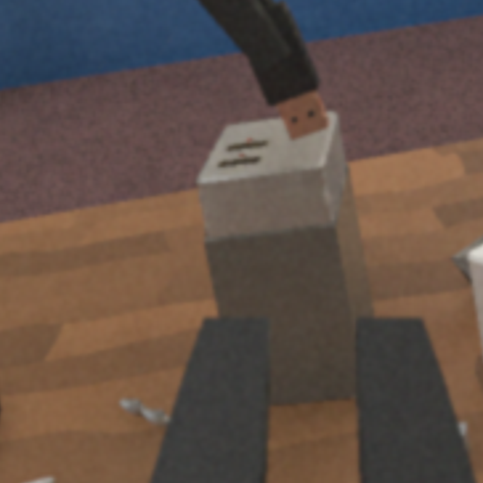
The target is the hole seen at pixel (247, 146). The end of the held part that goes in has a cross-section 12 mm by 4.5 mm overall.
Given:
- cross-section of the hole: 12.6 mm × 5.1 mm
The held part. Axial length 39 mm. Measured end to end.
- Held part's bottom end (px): (311, 132)
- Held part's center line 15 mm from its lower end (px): (291, 85)
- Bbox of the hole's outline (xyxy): [225, 140, 268, 151]
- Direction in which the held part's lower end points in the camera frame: [0.38, 0.91, 0.15]
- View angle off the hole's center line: 73°
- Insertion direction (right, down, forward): [0.17, 0.97, 0.17]
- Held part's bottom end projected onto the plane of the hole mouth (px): (314, 152)
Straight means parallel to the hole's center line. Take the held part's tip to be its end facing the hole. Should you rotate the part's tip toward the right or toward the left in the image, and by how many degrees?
Toward the left, 13°
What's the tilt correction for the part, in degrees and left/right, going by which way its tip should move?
13° left
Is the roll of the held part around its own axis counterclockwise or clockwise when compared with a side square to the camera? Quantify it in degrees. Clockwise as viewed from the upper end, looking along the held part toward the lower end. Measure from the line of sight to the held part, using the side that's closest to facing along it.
Hard to tell from this view: probably between 21° clockwise and 10° counterclockwise. I'd look again from closer, or from another side.
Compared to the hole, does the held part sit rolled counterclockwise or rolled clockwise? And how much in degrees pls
Hard to tell from this view: somewhere between 16° clockwise and 14° counterclockwise. A closer look or another angle would help.
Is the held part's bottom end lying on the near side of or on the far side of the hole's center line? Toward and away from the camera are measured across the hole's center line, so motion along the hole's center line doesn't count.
Near side
